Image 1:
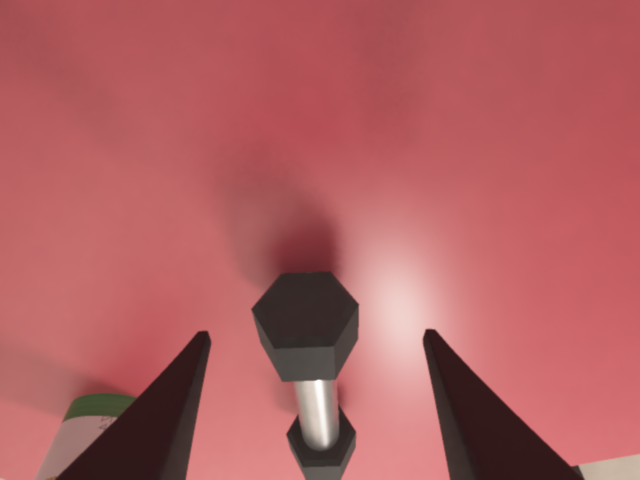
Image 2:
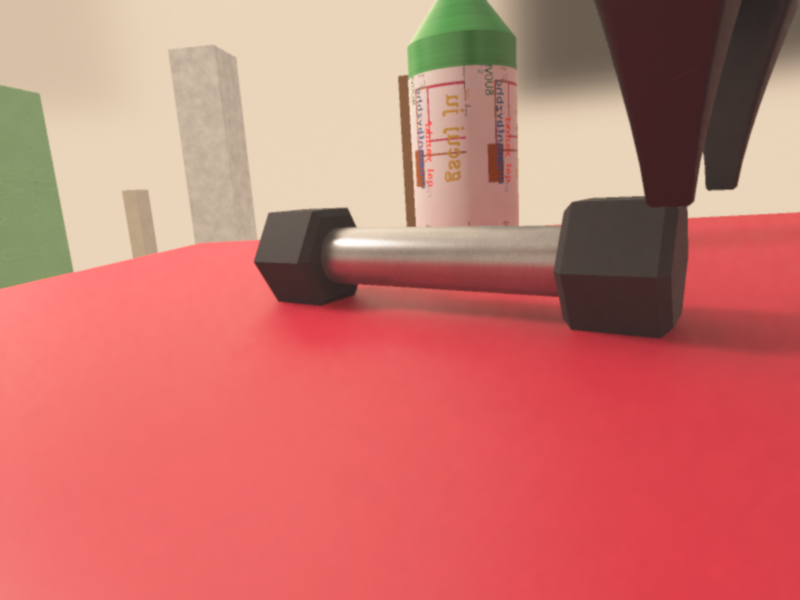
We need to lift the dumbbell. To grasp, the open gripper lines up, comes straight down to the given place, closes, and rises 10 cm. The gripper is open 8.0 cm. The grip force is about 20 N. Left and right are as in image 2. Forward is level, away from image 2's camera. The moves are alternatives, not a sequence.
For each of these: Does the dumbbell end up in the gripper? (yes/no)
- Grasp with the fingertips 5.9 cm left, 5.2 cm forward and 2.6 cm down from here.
yes
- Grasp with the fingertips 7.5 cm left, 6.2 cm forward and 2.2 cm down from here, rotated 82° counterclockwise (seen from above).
no
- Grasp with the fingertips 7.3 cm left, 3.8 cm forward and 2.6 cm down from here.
yes
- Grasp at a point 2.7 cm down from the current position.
no
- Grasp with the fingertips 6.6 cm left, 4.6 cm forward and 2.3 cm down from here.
yes
